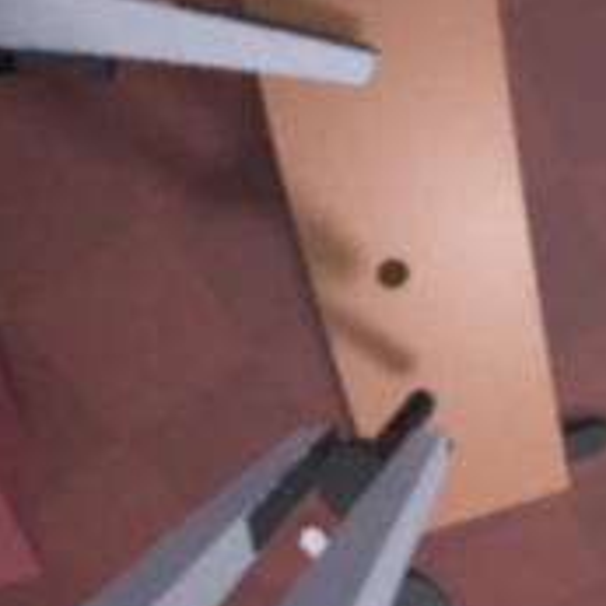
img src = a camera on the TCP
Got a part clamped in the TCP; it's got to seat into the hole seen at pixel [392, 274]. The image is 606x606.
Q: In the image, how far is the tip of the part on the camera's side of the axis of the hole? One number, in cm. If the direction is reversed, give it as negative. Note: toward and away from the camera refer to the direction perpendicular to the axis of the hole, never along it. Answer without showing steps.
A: -2.4

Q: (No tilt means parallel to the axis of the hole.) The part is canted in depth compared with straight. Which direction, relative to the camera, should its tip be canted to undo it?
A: Toward the camera

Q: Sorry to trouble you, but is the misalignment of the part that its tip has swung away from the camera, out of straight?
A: Yes

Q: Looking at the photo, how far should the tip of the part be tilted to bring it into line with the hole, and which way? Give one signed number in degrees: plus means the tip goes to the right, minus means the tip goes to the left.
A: -22°

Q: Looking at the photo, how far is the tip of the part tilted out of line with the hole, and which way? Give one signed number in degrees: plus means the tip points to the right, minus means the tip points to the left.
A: 22°
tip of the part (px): (422, 402)
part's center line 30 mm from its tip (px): (372, 467)
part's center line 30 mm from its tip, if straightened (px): (454, 502)
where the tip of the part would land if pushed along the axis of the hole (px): (416, 380)
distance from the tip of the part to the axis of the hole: 2.4 cm
